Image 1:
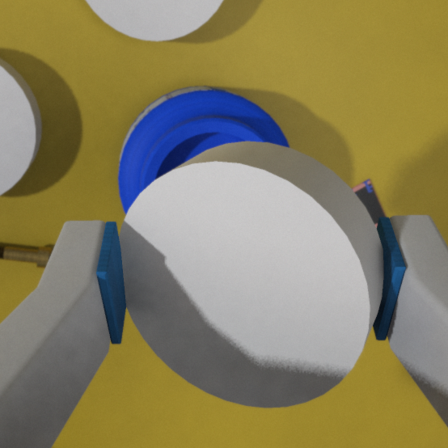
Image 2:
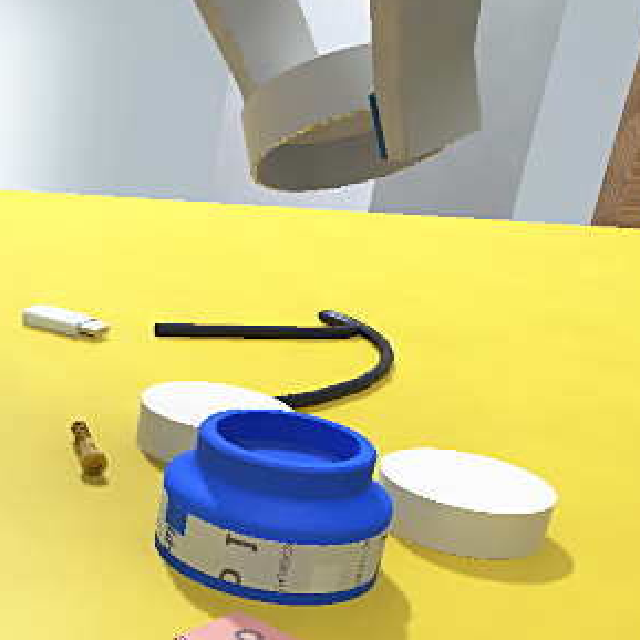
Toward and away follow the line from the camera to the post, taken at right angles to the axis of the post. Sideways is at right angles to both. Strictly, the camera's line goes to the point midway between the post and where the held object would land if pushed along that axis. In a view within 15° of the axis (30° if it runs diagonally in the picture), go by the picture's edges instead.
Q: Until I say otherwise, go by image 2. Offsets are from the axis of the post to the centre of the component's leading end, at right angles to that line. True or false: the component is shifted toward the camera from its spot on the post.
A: False
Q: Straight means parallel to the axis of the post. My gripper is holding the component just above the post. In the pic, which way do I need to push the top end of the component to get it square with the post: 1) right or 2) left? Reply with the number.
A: 1
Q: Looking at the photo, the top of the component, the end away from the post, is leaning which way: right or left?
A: left
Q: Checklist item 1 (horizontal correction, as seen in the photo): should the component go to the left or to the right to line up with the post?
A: Left
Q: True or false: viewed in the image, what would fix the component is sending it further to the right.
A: False
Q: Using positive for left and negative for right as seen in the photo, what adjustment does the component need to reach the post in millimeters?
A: +3.3 mm
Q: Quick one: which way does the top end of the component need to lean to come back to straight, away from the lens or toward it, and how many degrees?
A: Toward the lens, 26°
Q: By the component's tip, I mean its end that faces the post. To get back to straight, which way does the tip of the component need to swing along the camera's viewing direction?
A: Away from the camera
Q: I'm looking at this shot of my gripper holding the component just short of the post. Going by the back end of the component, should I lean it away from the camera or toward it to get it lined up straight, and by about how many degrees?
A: Toward the camera, 26°
